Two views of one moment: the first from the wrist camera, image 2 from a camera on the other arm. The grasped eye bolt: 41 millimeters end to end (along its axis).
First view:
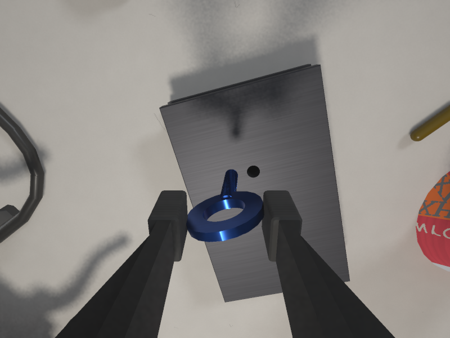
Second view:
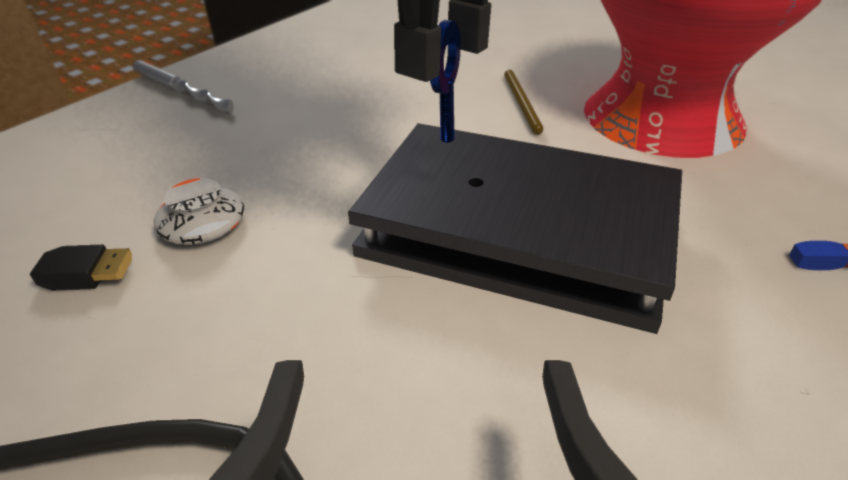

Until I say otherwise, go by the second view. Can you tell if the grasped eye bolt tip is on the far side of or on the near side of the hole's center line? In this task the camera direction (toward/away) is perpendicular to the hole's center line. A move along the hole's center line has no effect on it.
near side
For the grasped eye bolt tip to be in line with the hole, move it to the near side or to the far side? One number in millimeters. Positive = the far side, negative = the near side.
+4.6
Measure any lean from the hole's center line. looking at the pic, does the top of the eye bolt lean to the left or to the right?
left
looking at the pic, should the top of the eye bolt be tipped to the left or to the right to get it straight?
right
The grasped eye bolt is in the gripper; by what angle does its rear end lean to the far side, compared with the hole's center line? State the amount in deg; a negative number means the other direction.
-2
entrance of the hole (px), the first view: x=253, y=171
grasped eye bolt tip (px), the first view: x=231, y=175
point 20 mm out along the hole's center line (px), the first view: x=256, y=190
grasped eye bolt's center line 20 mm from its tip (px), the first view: x=227, y=198
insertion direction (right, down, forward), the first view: [0.04, -0.36, 0.93]
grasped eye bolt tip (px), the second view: x=447, y=139
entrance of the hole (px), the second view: x=475, y=182
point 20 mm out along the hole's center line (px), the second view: x=478, y=136
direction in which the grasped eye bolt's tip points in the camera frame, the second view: [0.05, 0.74, 0.67]
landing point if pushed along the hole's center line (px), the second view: x=446, y=188
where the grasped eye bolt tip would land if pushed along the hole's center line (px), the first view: x=232, y=157
